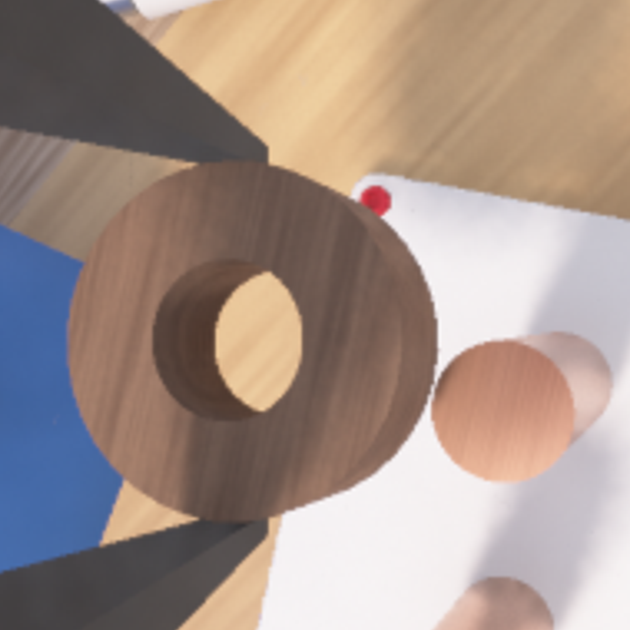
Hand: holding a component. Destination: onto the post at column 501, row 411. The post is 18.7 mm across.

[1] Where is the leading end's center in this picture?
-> (281, 342)

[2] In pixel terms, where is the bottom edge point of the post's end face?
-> (501, 482)

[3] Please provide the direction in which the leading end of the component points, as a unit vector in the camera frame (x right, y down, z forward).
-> [0.36, 0.04, 0.93]

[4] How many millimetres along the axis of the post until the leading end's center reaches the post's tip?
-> Unclear when looking along the axis: probably 0 to 13 mm. A look from the side would help.

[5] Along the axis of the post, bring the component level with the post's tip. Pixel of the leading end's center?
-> (299, 341)

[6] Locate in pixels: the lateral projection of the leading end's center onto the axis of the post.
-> (491, 416)

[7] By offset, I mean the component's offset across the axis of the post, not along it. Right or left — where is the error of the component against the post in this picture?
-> Left

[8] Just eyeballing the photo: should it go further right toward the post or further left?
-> It should go further right.

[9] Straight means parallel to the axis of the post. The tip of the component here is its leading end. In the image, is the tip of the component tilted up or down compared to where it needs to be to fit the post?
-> down

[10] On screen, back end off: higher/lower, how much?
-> Higher, 2°

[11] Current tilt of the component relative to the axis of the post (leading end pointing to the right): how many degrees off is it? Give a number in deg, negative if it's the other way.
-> 0

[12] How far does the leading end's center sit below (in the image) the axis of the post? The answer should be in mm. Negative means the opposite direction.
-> -8.9
